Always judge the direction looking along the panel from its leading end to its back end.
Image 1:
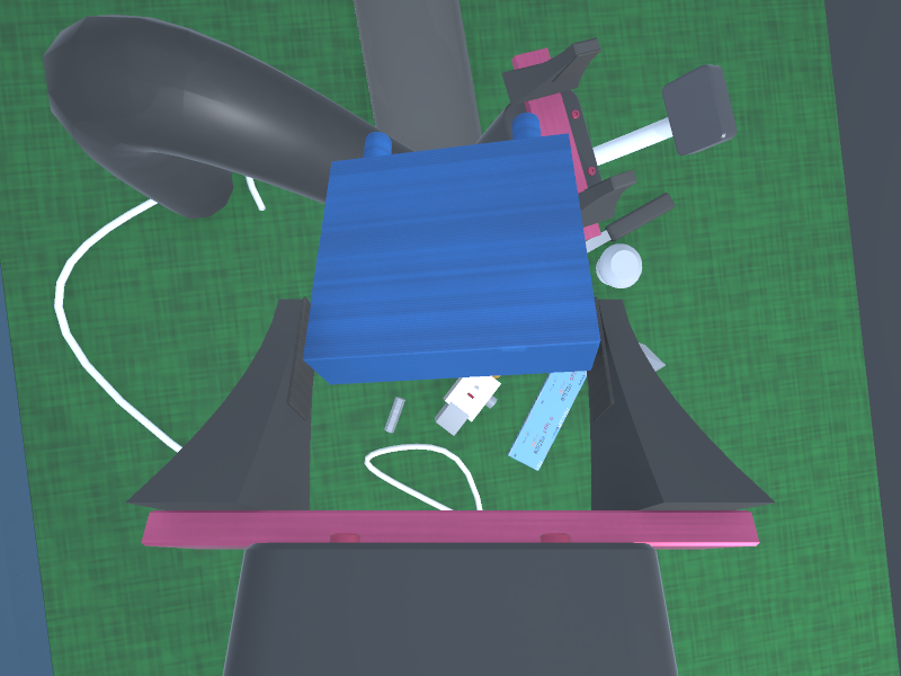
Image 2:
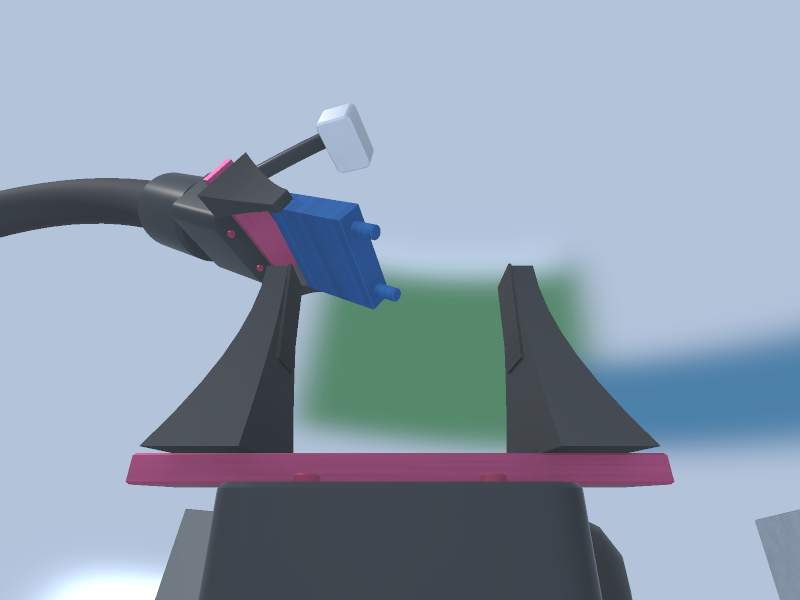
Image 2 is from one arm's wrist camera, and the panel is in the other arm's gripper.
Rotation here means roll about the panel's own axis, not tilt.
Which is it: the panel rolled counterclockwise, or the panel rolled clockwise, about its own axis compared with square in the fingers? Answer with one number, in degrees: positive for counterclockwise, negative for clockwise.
-9
